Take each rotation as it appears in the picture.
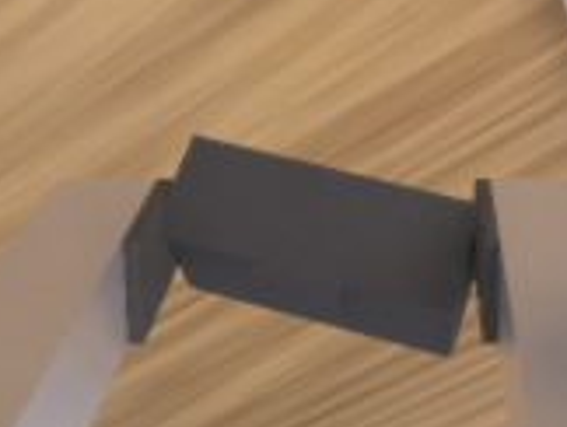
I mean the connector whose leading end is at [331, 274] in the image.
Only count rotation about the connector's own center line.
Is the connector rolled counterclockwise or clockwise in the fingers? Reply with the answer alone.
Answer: Clockwise
